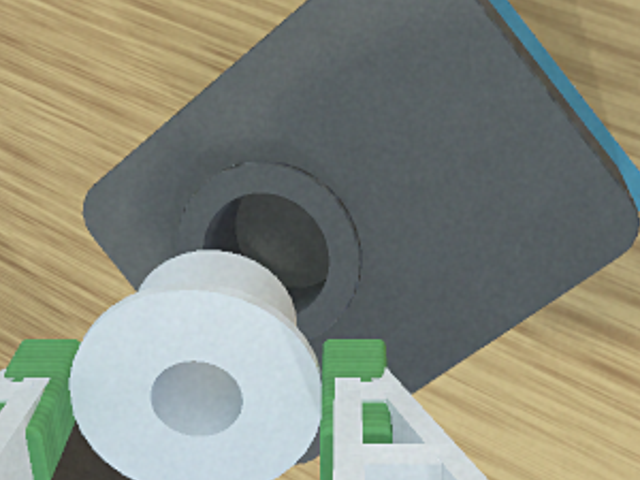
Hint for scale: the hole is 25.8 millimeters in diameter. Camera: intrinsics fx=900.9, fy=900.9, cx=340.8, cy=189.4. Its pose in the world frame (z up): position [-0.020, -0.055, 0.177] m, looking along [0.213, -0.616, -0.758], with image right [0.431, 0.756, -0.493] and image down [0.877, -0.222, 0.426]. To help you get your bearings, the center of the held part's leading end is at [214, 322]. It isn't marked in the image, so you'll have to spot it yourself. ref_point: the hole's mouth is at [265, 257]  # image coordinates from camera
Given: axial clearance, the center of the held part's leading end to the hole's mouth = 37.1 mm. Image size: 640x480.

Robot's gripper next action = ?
Swing the held part's back end 12° left and 12° toward the top of the picture, pivoting on its leading end. Shift the held part 3 mm left. Then push it straight in.
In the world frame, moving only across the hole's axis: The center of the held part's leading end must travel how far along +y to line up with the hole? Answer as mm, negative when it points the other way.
-3
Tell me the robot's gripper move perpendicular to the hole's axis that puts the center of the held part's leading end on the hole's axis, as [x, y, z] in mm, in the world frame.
[-0.8, -2.7, 1.0]
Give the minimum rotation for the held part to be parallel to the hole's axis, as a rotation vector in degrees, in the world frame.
[6, -14, 7]
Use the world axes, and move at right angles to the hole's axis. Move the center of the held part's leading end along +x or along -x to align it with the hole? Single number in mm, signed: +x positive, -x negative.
-1
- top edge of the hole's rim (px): [263, 192]
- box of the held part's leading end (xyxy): [133, 250, 296, 389]
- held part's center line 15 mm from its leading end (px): [200, 381]
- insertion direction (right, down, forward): [0.21, -0.21, 0.95]
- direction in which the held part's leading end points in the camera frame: [0.00, -0.41, 0.91]
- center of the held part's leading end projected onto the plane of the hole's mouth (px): [279, 255]
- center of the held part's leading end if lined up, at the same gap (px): [196, 324]
